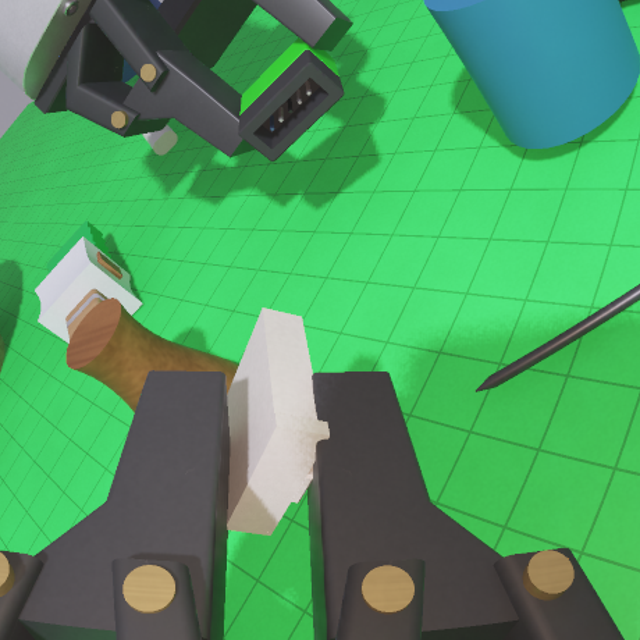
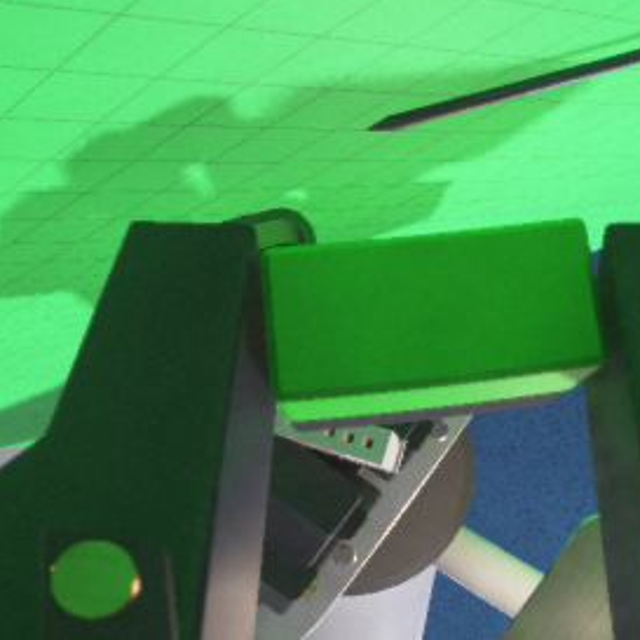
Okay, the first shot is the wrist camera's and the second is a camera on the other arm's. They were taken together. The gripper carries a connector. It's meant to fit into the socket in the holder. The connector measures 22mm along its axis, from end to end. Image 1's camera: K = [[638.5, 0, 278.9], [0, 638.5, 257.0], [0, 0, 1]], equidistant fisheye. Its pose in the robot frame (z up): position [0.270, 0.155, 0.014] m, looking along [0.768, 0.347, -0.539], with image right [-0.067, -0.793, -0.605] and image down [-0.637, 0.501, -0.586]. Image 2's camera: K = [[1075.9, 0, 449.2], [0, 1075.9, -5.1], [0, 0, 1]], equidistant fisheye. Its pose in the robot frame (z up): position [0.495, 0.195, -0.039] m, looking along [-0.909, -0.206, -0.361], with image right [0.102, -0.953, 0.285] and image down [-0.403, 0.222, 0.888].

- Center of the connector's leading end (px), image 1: (260,360)
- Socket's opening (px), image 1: (290,114)
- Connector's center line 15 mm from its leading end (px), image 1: (268,440)
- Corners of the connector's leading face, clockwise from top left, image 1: (262,306), (301,315), (259,408), (223,401)
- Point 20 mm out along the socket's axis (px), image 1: (293,154)
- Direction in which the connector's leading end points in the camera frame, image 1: [-0.09, -0.52, 0.85]
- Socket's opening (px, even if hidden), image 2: (417,360)
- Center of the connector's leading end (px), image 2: (329,431)
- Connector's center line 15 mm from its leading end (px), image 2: (341,438)
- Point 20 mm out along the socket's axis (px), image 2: (408,388)
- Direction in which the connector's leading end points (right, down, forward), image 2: [-0.02, -0.46, -0.89]
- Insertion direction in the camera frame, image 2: [0.08, -0.48, -0.88]
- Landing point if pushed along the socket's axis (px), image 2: (308,363)
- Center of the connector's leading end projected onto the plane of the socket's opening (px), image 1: (263,145)
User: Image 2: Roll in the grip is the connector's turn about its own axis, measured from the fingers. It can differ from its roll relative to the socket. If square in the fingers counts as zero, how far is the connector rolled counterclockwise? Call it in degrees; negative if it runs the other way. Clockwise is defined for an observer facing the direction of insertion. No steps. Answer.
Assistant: -19
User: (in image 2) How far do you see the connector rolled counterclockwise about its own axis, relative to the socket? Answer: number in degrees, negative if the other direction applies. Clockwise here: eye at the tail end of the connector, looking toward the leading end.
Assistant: 23
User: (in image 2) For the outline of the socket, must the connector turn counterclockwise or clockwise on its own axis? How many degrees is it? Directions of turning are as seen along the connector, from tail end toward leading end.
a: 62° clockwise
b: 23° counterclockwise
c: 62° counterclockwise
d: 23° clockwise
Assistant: d
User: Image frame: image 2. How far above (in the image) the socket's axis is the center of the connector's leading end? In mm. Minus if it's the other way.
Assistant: -0.6
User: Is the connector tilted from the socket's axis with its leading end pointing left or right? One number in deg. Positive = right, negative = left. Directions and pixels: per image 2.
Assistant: -6
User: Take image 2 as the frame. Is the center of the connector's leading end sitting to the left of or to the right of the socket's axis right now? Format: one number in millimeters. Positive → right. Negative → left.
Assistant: -9.8
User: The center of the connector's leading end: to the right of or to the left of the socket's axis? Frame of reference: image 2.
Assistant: Left
